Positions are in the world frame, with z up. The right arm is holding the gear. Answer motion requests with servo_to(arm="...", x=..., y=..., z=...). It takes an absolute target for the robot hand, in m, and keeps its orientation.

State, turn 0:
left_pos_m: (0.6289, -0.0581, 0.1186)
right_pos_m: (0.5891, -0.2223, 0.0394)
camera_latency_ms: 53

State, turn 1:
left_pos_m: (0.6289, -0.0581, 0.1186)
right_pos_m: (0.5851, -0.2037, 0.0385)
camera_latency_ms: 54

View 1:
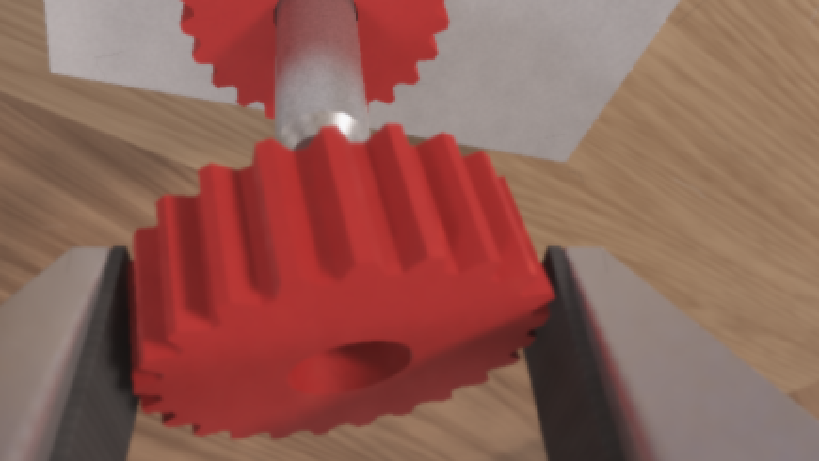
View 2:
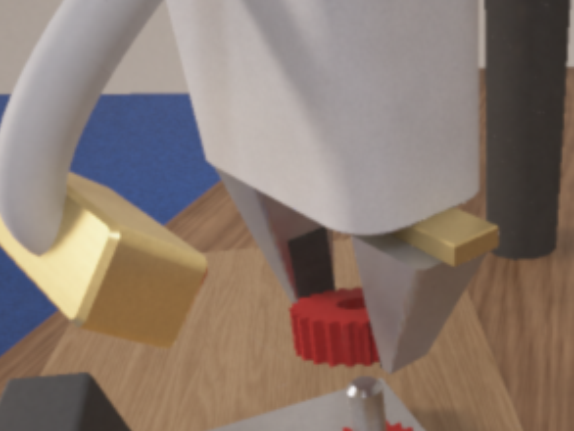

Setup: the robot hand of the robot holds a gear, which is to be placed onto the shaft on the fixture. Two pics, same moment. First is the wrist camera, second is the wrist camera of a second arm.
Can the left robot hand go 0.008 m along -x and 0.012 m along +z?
servo_to(arm="left", x=0.6209, y=-0.0581, z=0.1306)
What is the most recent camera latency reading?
54 ms
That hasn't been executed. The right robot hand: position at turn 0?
(0.5891, -0.2223, 0.0394)
